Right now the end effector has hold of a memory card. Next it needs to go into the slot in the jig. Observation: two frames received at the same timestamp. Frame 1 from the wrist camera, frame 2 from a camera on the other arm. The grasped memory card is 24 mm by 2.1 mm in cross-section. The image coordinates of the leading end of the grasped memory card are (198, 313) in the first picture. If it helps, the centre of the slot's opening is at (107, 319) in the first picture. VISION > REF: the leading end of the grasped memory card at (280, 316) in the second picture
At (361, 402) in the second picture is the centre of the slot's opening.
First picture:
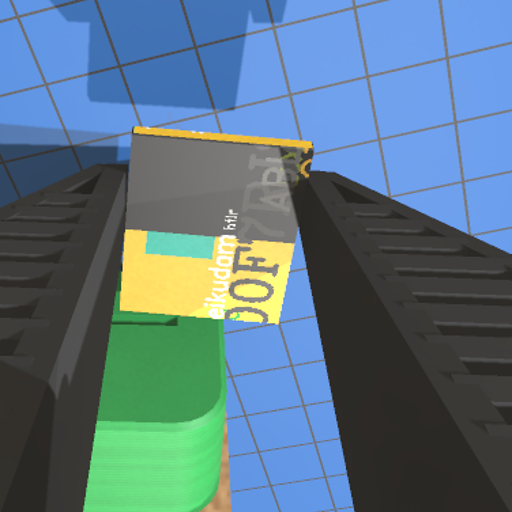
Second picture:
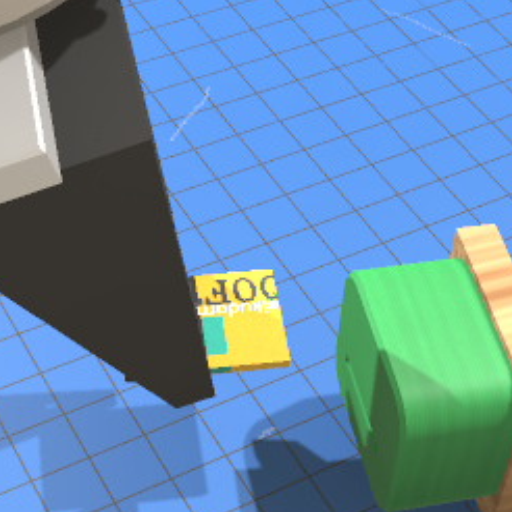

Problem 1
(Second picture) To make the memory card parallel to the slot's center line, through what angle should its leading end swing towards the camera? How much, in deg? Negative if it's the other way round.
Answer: -2

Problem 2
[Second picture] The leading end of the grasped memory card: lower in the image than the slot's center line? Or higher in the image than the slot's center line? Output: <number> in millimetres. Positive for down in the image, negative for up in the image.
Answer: -19.3

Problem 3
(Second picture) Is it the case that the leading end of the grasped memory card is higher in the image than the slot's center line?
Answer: yes

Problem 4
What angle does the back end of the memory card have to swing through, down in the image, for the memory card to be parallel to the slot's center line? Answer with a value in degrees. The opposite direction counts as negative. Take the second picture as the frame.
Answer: 2

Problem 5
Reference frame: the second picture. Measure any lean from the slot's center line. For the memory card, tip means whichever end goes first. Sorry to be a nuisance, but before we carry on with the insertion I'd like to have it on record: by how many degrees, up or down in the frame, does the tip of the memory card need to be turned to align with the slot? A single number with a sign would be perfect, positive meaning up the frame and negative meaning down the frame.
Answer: +2°

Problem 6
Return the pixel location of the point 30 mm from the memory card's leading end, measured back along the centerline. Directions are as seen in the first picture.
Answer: (221, 149)

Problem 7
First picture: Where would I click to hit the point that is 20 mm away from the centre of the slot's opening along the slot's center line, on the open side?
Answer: (105, 229)

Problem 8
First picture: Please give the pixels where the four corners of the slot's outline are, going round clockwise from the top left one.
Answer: (37, 312), (177, 315), (177, 325), (36, 322)

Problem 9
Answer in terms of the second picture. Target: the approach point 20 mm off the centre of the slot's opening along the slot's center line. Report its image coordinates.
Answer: (264, 416)

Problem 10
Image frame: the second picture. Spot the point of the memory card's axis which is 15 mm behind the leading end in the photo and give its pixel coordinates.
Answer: (206, 323)

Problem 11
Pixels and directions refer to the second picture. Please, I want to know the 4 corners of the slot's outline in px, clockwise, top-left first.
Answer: (346, 353), (377, 446), (376, 453), (345, 360)

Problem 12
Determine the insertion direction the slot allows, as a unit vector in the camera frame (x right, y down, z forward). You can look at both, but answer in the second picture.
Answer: [0.97, -0.14, 0.18]

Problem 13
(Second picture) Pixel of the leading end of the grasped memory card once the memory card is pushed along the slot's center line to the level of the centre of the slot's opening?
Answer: (348, 308)

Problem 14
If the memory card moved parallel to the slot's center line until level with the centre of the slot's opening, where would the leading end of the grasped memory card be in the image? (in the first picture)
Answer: (195, 375)

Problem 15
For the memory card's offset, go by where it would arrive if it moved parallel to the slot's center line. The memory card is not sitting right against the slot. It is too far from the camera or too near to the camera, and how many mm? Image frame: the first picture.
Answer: Too near to the camera, by 12.5 mm.

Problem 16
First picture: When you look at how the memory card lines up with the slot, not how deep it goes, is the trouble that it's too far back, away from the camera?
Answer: No

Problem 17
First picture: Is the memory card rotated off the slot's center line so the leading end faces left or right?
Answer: left

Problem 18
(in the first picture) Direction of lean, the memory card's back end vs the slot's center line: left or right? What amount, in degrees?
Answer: right, 3 degrees
